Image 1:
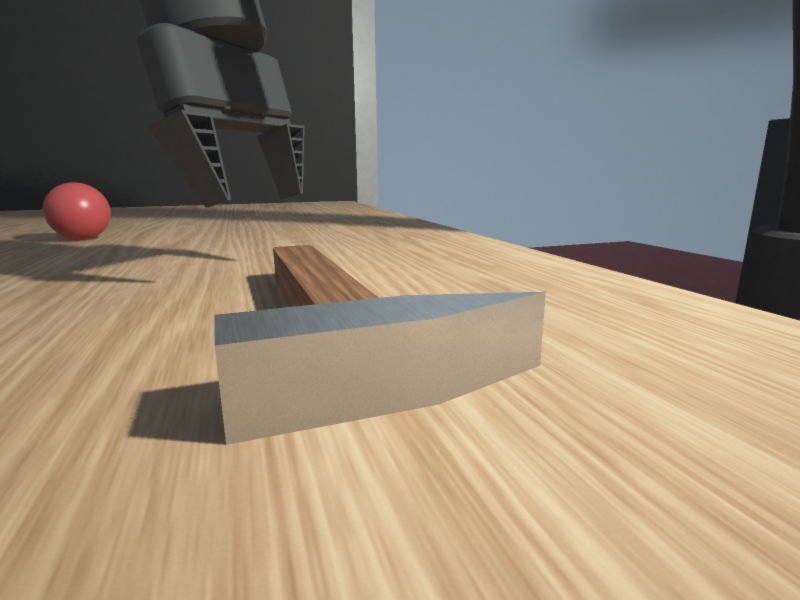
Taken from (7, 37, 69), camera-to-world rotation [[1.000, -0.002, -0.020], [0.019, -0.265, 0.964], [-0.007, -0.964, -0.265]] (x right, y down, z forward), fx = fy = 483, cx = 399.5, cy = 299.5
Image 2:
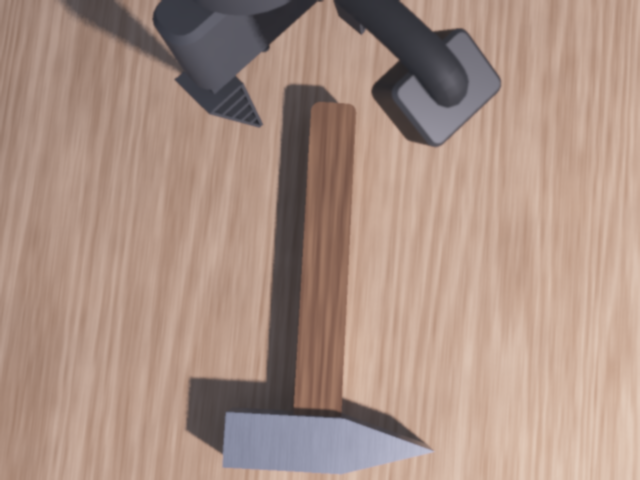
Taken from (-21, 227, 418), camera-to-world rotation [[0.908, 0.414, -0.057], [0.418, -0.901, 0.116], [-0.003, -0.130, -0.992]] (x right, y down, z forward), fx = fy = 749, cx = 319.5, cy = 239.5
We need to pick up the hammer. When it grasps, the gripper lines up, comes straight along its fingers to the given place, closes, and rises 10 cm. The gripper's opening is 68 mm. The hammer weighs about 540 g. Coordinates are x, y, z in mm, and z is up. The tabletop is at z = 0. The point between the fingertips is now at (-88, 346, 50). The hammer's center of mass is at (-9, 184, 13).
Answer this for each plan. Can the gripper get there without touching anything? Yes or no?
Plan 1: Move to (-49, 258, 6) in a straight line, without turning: No
